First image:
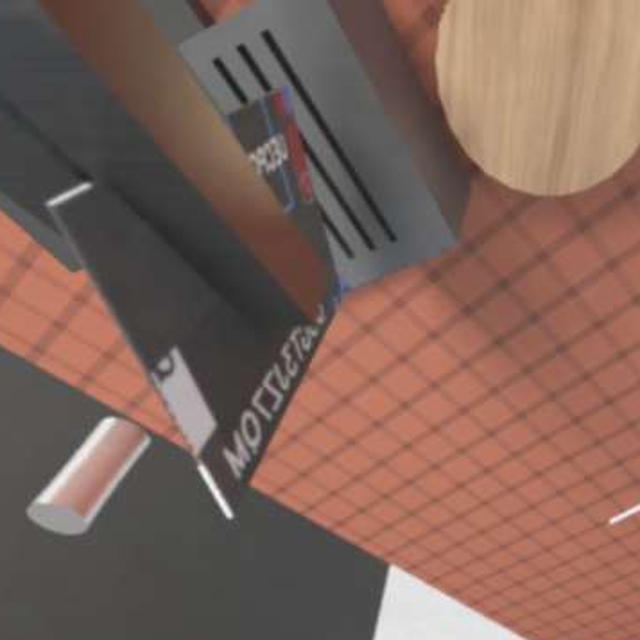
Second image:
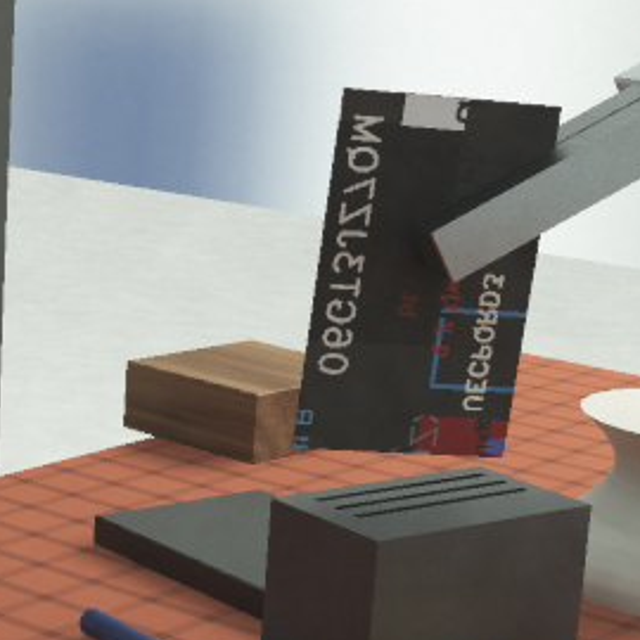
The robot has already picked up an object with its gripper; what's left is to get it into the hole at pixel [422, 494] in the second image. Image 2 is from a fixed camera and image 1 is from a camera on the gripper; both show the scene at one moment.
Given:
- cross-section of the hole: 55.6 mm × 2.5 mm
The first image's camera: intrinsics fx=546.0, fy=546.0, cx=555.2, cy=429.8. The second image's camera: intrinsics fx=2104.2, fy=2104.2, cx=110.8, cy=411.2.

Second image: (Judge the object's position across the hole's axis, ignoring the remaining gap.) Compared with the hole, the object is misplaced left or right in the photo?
Left
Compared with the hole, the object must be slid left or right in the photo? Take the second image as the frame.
Right
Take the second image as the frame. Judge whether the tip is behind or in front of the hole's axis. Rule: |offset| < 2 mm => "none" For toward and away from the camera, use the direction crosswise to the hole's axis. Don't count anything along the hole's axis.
in front
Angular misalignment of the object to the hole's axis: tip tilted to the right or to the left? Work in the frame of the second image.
left
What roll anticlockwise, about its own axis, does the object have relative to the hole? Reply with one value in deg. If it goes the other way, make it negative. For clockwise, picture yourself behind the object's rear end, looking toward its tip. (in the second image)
-21
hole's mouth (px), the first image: [314, 160]
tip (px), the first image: [316, 204]
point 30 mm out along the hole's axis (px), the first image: [277, 202]
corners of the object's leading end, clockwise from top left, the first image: [284, 92], [288, 92], [342, 293], [339, 293]
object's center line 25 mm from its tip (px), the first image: [287, 239]
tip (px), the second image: [398, 452]
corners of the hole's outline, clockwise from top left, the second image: [332, 507], [500, 480], [507, 483], [338, 509]
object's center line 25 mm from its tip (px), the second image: [414, 352]
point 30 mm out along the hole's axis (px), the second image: [433, 374]
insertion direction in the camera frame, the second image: [-0.05, 0.97, 0.24]
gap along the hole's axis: 11 mm
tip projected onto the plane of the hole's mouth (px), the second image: [394, 497]
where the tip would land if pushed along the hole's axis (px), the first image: [328, 189]
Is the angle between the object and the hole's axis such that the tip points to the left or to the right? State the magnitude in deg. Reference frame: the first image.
2 deg left
